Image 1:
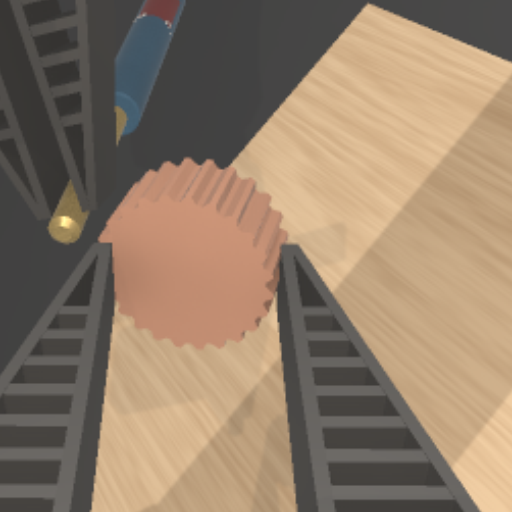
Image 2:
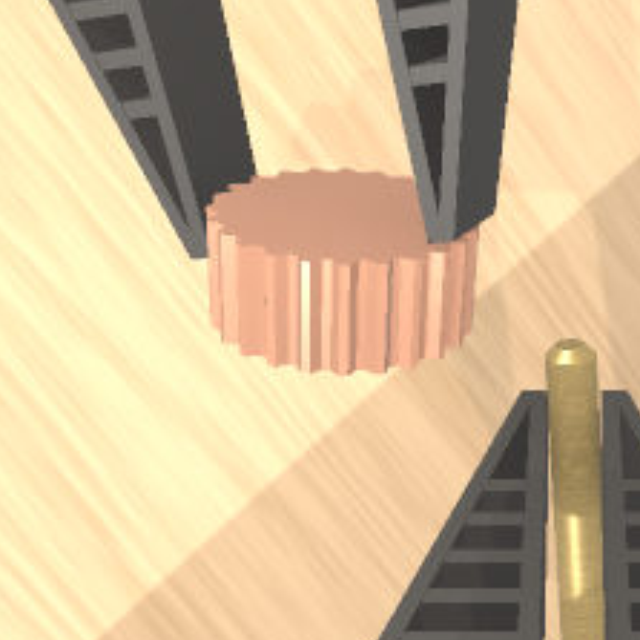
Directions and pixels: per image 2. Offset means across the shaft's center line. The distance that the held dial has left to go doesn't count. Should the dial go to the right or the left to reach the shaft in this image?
The right
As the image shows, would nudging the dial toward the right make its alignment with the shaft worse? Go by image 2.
No
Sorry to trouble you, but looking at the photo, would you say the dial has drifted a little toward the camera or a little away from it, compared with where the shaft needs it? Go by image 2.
away
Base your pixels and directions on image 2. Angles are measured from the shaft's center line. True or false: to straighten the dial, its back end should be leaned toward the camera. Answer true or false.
false
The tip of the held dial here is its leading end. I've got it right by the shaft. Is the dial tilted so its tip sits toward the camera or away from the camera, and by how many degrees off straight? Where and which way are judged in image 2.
Tip away from the camera, 5.5°
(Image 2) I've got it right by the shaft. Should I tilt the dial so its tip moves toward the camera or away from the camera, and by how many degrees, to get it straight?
Tip toward the camera, 5.5°
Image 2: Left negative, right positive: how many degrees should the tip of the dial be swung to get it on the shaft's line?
7.6°
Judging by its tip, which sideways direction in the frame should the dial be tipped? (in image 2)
Right
